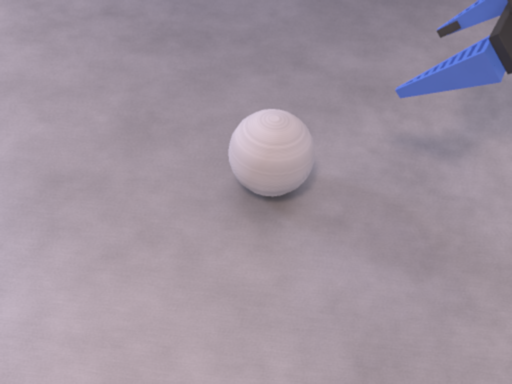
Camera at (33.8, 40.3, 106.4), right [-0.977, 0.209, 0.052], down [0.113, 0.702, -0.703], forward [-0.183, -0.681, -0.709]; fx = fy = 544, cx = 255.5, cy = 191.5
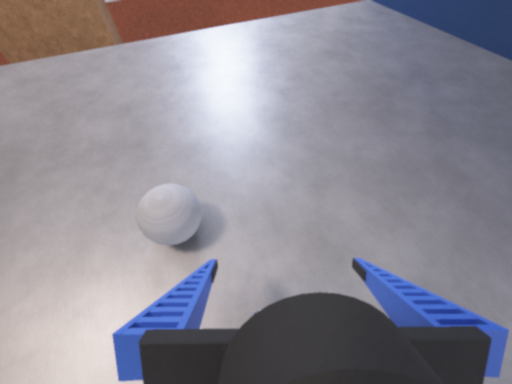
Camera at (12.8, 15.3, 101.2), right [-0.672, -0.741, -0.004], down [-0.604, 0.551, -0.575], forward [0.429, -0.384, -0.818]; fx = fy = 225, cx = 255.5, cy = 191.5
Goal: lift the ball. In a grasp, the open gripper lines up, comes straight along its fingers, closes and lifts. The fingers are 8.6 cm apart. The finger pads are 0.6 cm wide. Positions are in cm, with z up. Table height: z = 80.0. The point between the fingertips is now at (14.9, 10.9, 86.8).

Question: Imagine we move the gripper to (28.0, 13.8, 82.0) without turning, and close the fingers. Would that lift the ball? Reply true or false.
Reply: true
